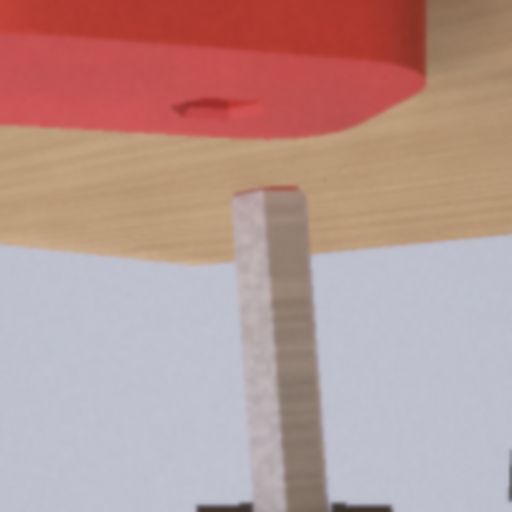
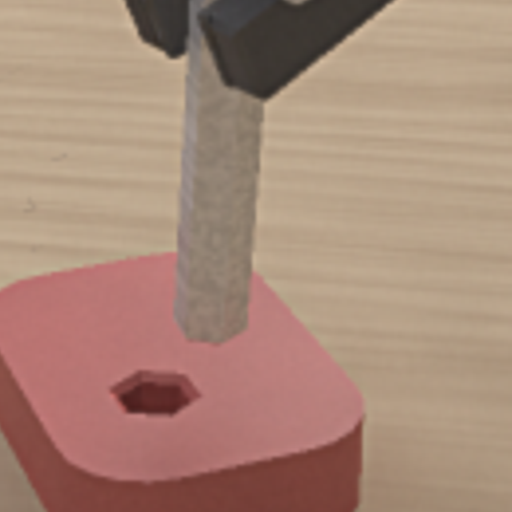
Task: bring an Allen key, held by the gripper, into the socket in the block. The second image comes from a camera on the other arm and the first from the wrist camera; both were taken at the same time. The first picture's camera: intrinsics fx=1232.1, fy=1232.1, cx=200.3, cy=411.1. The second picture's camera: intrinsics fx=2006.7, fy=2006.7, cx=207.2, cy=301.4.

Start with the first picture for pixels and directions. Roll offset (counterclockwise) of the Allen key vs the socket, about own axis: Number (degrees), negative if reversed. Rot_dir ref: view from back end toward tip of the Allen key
-3

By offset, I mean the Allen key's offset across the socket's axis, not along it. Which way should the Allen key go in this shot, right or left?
It should go left.

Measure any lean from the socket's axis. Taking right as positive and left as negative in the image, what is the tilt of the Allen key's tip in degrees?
-4°

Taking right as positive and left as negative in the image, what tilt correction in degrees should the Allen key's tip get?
4°

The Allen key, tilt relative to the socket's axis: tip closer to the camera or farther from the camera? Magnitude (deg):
1 degree farther

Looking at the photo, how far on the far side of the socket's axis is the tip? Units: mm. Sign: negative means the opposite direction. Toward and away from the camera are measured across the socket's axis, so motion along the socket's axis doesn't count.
-4.6
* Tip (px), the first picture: (268, 192)
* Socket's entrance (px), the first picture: (218, 109)
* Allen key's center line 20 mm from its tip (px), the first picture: (280, 356)
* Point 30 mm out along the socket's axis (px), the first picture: (218, 349)
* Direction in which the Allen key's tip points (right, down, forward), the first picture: [-0.07, -1.00, 0.00]
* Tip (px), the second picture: (209, 327)
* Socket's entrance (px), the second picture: (154, 392)
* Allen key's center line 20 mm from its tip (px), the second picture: (218, 193)
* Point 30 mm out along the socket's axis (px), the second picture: (150, 191)
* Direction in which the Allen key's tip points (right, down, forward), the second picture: [-0.05, 0.85, 0.52]
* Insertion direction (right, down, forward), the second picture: [0.00, 0.88, 0.48]
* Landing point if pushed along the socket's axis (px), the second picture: (210, 400)
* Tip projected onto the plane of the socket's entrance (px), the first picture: (268, 100)
